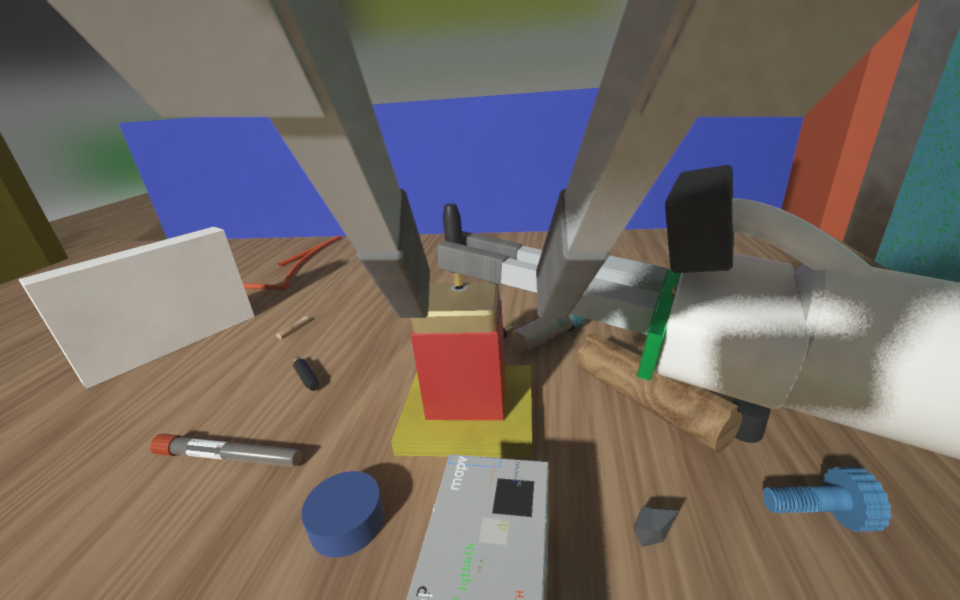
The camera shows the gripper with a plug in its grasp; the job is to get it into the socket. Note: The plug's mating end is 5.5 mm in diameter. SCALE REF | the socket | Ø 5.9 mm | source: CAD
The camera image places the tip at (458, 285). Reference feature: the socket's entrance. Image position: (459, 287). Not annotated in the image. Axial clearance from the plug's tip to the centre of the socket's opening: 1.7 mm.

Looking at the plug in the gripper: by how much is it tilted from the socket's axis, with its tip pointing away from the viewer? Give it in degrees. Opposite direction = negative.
0
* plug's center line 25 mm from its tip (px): (454, 248)
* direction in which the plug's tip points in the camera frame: [0.07, 0.89, 0.46]
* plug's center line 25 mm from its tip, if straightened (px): (454, 248)
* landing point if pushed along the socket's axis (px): (458, 287)
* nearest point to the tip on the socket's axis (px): (458, 285)
